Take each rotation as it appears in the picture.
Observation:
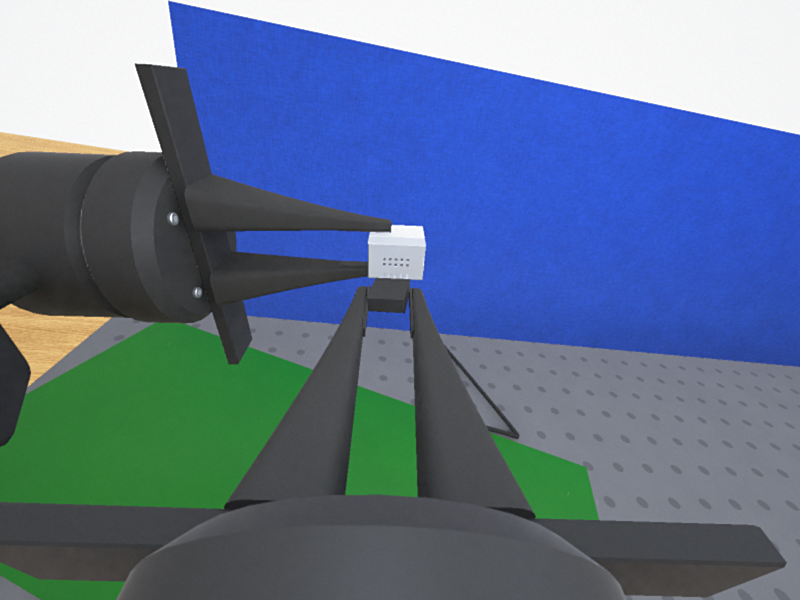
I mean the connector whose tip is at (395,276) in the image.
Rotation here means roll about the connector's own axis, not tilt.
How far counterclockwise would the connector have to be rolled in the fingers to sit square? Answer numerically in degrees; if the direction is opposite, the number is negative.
-5
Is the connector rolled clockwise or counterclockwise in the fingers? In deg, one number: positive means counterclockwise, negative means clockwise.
5
